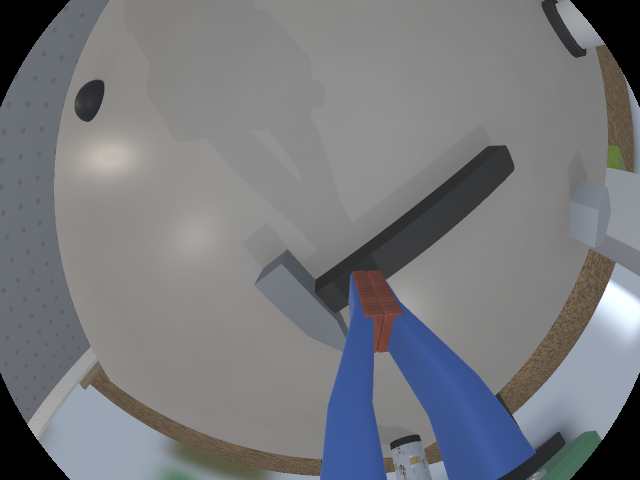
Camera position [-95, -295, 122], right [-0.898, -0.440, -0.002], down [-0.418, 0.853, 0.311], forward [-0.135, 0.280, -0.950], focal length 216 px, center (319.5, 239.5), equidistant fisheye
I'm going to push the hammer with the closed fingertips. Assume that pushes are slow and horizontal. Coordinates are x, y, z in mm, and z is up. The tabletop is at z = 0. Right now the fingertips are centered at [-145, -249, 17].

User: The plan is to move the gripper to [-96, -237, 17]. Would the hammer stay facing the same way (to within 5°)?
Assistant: No

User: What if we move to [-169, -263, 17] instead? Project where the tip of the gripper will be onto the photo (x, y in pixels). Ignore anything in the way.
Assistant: [409, 283]

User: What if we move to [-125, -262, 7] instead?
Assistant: [342, 247]

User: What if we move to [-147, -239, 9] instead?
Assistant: [356, 294]
